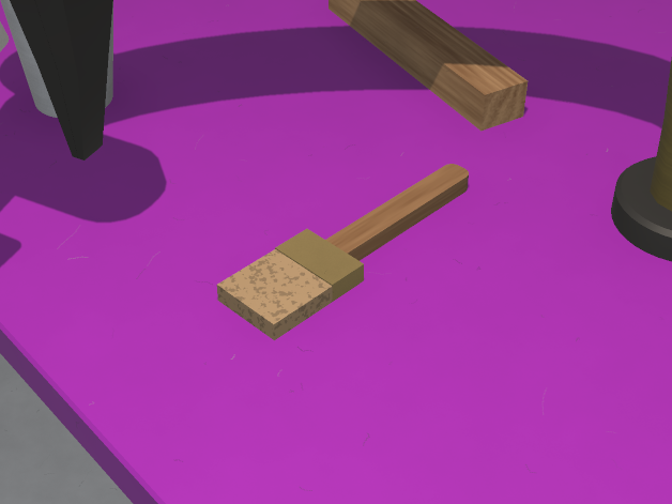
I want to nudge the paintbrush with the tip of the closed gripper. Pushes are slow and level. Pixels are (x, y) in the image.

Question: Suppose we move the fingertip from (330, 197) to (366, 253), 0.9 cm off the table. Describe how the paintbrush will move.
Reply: It slides, and turns clockwise by about 20° (seen from above).

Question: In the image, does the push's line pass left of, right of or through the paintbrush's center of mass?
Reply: Right of it

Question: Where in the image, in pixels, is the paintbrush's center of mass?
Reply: (338, 252)
